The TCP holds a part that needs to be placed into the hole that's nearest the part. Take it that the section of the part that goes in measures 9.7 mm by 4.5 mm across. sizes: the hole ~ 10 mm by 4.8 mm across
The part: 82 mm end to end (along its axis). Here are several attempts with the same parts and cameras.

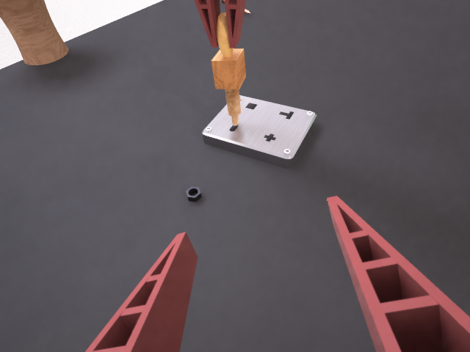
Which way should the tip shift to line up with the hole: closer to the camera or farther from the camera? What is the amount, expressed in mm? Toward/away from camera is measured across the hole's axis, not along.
Closer, 3.3 mm
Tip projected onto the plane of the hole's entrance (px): (236, 125)

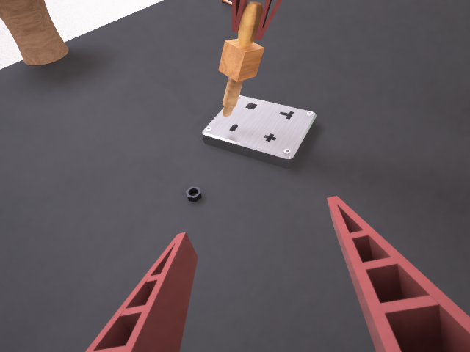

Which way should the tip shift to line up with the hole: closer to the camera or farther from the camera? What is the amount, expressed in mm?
Closer, 1.4 mm
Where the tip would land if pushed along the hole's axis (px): (228, 127)

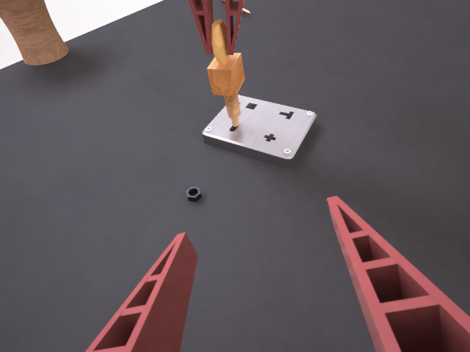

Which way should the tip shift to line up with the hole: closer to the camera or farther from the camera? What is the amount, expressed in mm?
Closer, 4.1 mm
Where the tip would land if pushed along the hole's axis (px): (236, 124)

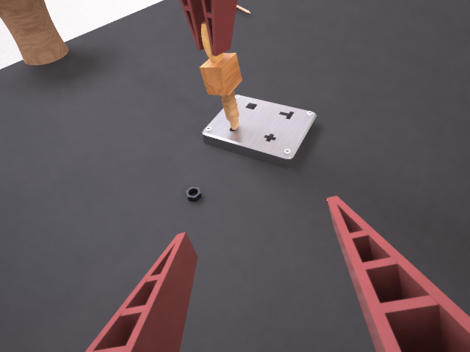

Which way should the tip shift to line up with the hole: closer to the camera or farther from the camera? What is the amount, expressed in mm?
Farther, 0.8 mm
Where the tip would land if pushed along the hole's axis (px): (235, 128)
